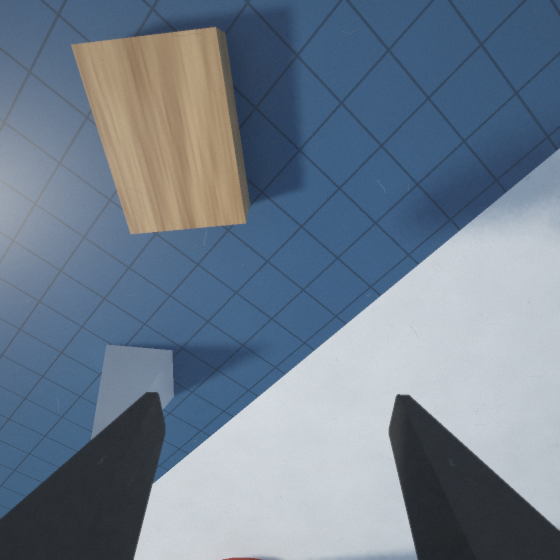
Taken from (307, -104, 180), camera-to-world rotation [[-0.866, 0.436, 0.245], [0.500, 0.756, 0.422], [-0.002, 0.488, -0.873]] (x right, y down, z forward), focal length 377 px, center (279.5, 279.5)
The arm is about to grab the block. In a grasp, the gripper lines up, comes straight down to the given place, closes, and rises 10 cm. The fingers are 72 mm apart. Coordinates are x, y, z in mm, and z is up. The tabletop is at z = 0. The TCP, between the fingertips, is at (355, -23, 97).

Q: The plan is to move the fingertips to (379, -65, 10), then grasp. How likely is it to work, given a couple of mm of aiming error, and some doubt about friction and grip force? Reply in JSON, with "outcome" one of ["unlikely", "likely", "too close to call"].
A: {"outcome": "too close to call"}

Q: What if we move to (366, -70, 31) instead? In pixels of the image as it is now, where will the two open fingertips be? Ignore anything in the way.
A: (113, 228) and (284, 229)

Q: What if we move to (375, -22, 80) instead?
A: (133, 396) and (330, 398)

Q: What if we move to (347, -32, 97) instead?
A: (164, 384) and (405, 386)

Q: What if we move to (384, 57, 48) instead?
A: (238, 448) and (373, 449)
